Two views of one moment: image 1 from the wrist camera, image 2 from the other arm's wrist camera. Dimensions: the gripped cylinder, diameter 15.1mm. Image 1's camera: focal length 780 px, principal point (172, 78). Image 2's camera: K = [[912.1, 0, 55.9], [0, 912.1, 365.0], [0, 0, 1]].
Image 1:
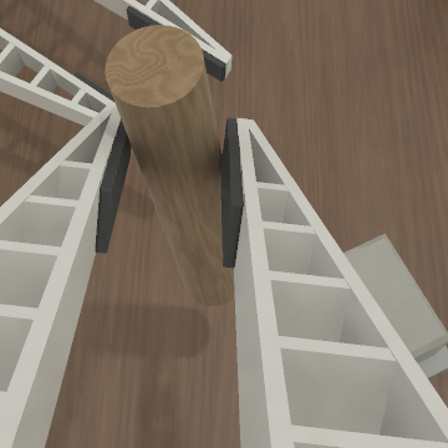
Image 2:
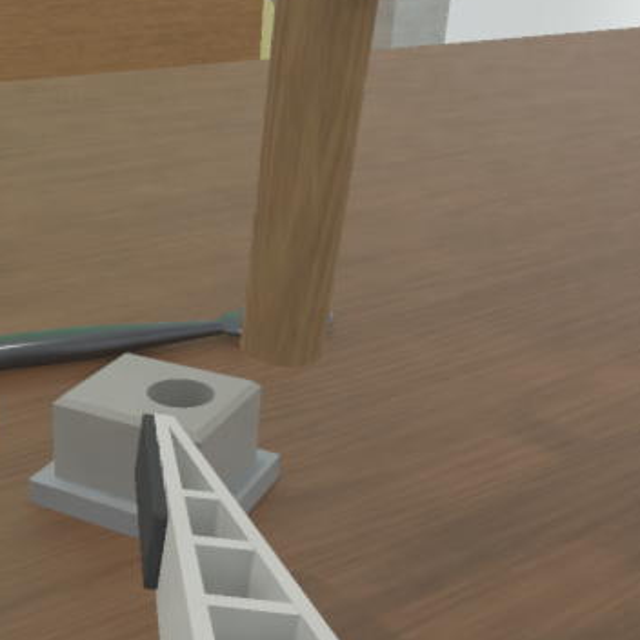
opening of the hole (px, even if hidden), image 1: (344, 321)
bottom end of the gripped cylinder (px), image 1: (213, 276)
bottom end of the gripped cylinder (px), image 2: (281, 346)
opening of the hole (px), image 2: (180, 392)
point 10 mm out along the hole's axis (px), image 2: (181, 352)
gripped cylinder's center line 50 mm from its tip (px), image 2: (318, 64)
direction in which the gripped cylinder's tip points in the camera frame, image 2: [0.01, 0.87, 0.49]
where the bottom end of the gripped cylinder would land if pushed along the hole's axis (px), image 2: (273, 461)
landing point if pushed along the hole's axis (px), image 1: (213, 303)
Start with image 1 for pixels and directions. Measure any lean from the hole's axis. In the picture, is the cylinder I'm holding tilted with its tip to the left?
No
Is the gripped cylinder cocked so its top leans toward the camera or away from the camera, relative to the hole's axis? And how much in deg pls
0 deg
